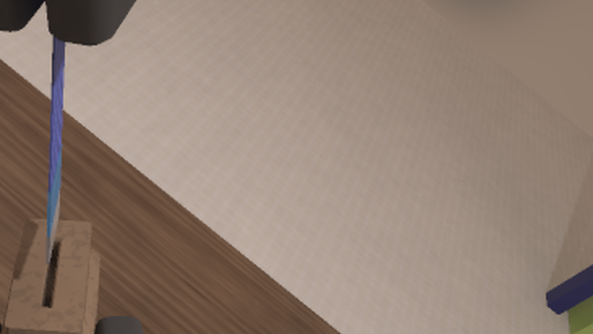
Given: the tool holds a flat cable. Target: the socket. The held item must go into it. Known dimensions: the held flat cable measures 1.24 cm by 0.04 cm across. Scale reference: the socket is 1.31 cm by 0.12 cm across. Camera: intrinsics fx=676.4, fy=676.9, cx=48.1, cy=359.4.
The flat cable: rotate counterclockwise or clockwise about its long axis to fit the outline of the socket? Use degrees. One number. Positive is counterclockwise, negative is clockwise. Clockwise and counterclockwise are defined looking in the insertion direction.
0
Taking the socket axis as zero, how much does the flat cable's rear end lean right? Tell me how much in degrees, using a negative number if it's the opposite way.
2
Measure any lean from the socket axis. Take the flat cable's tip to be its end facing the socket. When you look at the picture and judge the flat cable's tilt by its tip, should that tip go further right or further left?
The tip should go further right.
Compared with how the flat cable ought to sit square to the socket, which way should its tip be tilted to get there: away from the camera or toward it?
Away from the camera
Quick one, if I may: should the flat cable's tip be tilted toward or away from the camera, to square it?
Away
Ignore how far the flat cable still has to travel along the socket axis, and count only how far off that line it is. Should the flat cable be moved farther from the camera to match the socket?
No
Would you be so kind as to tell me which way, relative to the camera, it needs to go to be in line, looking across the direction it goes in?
Toward the camera
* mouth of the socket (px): (51, 270)
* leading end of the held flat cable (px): (52, 237)
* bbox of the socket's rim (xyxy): [41, 238, 60, 306]
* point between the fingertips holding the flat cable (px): (61, 1)
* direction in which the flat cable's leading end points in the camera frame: [-0.02, 0.73, 0.68]
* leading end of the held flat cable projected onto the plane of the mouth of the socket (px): (53, 262)
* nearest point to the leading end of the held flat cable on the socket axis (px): (50, 245)
